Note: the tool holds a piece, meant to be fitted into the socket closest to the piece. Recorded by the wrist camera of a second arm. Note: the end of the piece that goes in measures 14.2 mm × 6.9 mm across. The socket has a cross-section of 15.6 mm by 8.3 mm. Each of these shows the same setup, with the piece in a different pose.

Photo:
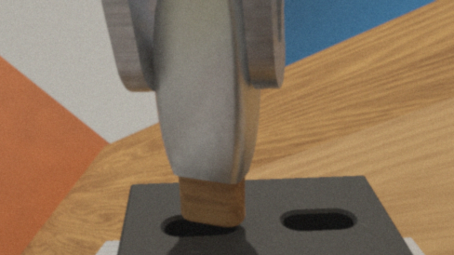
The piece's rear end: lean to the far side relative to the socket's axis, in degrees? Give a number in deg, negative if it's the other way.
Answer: 0.0

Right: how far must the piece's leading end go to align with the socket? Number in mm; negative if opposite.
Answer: -2.7

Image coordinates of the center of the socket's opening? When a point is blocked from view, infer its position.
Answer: (200, 224)

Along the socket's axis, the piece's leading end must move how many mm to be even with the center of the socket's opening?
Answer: 1.9 mm

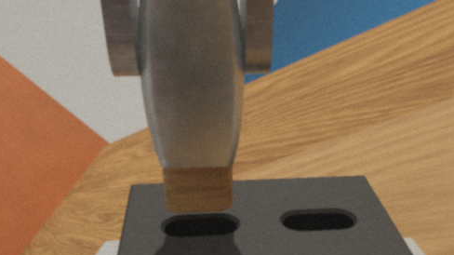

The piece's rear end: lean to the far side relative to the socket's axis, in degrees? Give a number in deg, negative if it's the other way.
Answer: 0.0

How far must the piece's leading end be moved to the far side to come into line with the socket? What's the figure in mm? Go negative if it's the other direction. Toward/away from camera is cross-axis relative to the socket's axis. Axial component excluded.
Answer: 0.0

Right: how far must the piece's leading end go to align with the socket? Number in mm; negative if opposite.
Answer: 0.0

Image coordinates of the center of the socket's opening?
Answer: (200, 224)

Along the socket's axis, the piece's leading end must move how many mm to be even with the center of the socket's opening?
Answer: 4.7 mm

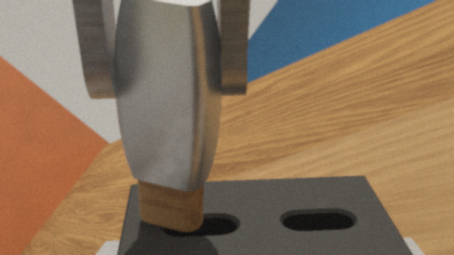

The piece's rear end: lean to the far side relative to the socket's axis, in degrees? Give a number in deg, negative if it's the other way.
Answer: -3.0

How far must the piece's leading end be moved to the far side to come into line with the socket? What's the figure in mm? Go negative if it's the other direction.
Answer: -1.8

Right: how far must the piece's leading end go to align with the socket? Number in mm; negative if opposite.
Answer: 6.2

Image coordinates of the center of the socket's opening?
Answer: (200, 224)

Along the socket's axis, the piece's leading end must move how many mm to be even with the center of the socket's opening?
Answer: 0.7 mm

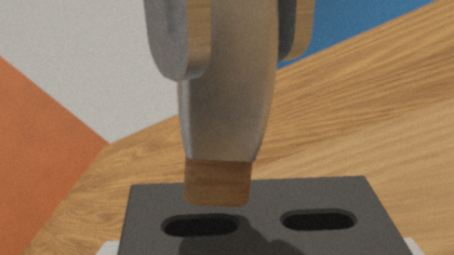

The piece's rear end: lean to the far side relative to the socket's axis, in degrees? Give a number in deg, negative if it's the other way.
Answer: 5.2

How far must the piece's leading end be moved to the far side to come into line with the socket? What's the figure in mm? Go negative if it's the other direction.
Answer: -2.9

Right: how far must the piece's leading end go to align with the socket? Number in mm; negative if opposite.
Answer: -3.5

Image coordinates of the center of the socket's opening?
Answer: (200, 224)

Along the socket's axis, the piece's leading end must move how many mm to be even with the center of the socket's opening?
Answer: 4.1 mm

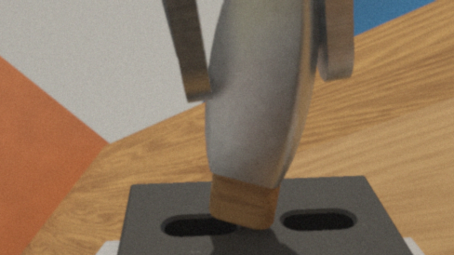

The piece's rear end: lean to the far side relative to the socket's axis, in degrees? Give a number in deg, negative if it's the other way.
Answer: -1.9

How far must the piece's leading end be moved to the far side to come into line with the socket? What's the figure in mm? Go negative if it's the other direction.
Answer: 1.6

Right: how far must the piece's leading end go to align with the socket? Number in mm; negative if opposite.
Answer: -8.6

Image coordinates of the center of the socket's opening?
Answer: (200, 224)

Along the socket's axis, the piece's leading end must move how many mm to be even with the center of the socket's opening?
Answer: 2.5 mm

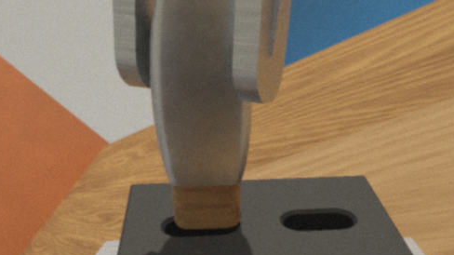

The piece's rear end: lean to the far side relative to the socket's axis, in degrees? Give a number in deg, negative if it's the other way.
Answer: 0.0

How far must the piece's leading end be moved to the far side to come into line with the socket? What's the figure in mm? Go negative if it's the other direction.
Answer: -0.7

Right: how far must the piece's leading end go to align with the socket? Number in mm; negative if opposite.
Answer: -1.6

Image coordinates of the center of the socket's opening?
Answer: (200, 224)

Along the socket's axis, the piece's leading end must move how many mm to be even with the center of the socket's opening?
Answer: 0.4 mm

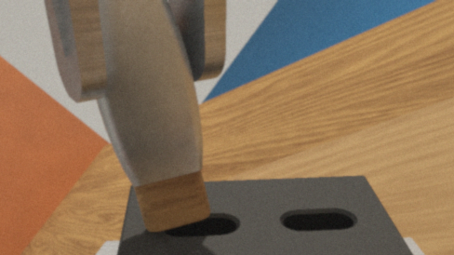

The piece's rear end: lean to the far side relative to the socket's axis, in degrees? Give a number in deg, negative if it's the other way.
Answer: 11.0

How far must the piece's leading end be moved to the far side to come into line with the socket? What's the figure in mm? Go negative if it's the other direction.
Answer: 0.7

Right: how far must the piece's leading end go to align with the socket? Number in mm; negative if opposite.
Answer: 4.5

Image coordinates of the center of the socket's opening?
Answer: (200, 224)

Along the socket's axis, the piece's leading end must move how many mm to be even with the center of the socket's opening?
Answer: 1.5 mm

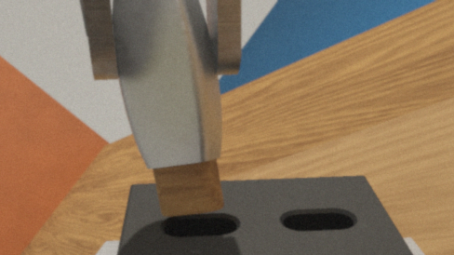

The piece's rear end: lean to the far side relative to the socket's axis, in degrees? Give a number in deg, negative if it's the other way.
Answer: 19.8

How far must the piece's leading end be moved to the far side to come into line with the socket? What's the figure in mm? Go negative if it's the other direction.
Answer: -0.8

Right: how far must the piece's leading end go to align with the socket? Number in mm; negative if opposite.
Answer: 1.5

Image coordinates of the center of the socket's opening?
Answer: (200, 224)

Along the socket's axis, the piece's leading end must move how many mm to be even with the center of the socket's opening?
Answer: 2.8 mm
